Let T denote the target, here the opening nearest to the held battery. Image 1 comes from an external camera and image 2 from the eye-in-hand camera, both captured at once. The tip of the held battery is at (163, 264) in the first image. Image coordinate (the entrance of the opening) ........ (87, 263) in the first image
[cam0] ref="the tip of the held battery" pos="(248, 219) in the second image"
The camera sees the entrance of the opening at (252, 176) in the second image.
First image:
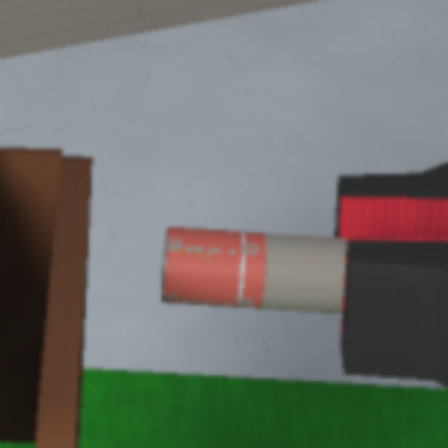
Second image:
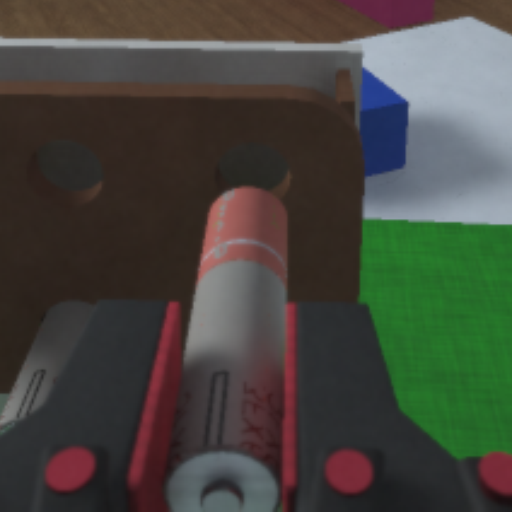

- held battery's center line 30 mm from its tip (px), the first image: (319, 274)
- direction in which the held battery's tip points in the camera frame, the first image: [-0.99, -0.08, -0.09]
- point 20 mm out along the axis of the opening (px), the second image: (246, 240)
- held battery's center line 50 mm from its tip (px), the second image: (222, 493)
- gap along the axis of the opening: 14.6 mm
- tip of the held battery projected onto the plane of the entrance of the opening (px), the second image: (252, 175)
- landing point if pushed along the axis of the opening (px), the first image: (87, 261)
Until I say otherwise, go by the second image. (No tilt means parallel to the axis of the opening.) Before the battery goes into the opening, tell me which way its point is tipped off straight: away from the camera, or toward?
Toward
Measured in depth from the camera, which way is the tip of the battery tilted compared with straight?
Toward the camera
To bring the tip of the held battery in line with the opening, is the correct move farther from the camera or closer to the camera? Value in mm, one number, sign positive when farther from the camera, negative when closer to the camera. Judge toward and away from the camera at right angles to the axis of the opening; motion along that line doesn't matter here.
0.3
